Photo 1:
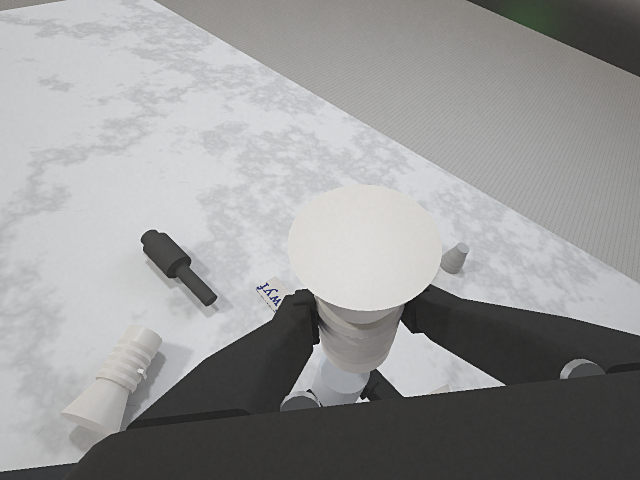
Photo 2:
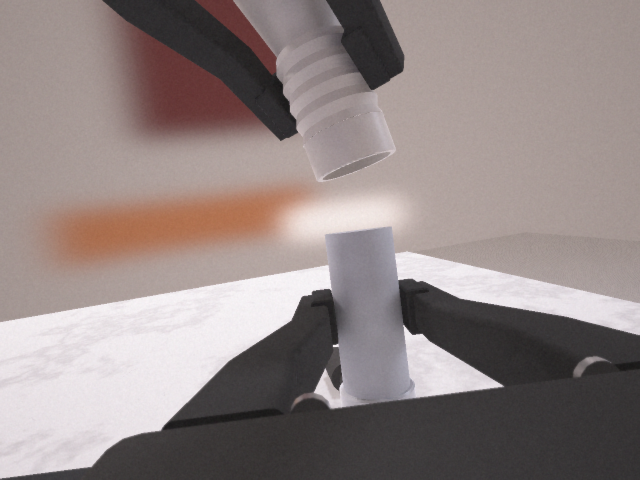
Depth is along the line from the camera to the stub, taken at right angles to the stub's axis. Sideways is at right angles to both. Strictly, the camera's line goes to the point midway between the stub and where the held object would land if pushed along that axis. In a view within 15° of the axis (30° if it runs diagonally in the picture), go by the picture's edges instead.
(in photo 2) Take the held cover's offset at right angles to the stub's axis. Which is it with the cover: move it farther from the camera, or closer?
Move it closer to the camera, 2.2 mm.
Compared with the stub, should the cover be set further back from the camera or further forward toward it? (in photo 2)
Further forward
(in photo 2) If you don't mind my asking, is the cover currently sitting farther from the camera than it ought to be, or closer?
farther
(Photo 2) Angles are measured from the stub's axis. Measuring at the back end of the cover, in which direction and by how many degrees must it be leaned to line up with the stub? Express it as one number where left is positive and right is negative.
-13.4°
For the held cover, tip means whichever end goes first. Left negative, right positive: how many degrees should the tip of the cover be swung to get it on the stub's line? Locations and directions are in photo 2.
-13.4°
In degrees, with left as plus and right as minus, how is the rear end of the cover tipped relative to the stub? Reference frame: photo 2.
+13.4°
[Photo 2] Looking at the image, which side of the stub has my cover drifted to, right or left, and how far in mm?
Right, 2.0 mm
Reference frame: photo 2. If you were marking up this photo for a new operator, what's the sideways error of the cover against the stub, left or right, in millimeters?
Right, 2.0 mm
